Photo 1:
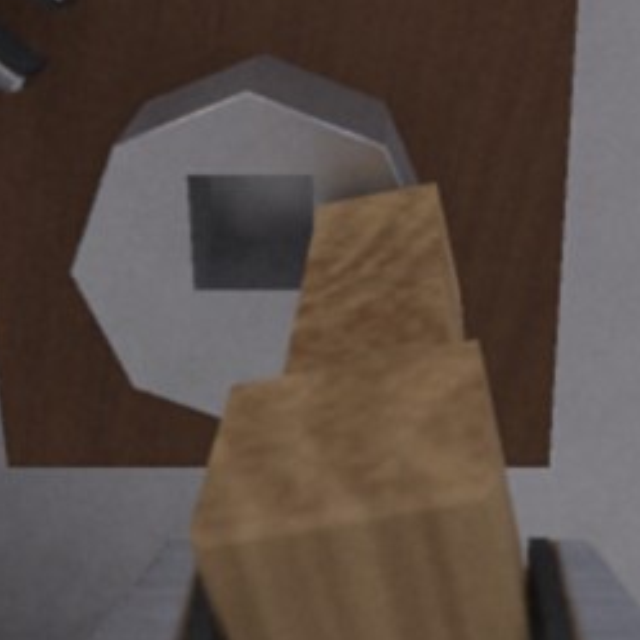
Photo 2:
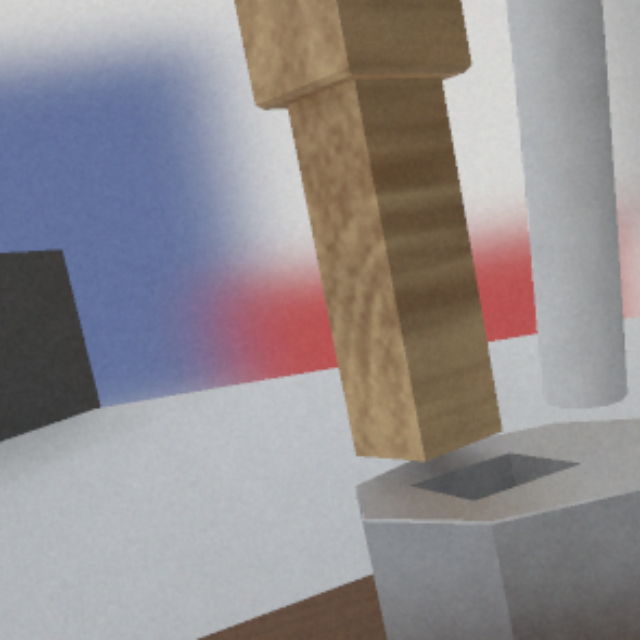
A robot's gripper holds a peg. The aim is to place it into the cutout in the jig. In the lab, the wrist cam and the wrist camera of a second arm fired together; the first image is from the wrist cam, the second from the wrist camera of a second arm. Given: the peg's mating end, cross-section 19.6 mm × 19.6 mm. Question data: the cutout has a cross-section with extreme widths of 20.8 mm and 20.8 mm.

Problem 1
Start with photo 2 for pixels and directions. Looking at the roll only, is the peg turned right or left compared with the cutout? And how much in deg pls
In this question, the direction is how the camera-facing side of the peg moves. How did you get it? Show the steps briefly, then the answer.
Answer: Across its leading end, its midline runs from [389, 458] to [466, 429]
Matched to the cutout, that would run from [382, 457] to [473, 430]
So it's rolled about 13° right
Final answer: Right, 13°

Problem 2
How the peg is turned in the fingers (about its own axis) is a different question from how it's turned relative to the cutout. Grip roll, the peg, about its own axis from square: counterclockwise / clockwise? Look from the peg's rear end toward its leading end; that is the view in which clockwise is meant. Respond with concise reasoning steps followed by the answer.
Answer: Across its leading end, its midline runs from [389, 458] to [466, 429]
Square in the fingers, that would run from [382, 457] to [473, 430]
So it's rolled about 13° counterclockwise
Final answer: Counterclockwise

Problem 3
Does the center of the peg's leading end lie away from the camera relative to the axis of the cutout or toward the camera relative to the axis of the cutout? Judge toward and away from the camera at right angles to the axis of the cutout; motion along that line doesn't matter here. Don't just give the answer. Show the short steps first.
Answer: Photo 2: leading end at [429, 443], cutout at [493, 474]
Photo 1: leading end at [389, 248], cutout at [252, 233]
Let g be the gap along the axis, d the offset away from photo 2's camera, and s the offset to the right in photo 2
s ≈ -10.0 mm
In photo 2 it looks 7.9 mm out along the axis: 0.97 g + 0.23 d + 0.01 s = 7.9
In photo 1 it looks 22.6 mm across the axis (right is positive): 0.98 d - 0.21 s = 22.6
Solving: g = 3.3 mm, d = 20.9 mm
Final answer: Away

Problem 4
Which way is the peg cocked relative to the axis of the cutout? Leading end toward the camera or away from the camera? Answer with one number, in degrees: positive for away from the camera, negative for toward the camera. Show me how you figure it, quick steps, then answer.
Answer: If it were straight, the peg would be seen about 79° from end-on
It's seen about 78° from end-on
Its rear end leans 79 - 78 = 1° toward the camera, so its leading end points away from the camera
Final answer: +1

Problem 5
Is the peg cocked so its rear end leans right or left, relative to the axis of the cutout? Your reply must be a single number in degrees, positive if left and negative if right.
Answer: -1

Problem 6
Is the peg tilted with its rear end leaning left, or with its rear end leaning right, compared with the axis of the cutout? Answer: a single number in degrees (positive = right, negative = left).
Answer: +1
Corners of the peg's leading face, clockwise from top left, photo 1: [318, 205], [435, 182], [459, 290], [345, 311]
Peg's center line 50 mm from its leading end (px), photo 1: [383, 399]
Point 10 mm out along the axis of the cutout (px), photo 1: [245, 256]
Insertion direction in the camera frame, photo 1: [0.00, -0.35, 0.93]
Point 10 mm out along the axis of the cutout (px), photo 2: [482, 416]
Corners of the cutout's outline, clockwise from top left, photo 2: [409, 485], [509, 452], [581, 463], [474, 501]
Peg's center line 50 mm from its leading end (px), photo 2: [379, 174]
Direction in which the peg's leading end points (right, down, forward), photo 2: [0.17, 0.97, 0.15]
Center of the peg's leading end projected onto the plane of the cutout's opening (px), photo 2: [432, 460]
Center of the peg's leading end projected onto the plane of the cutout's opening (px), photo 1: [389, 241]
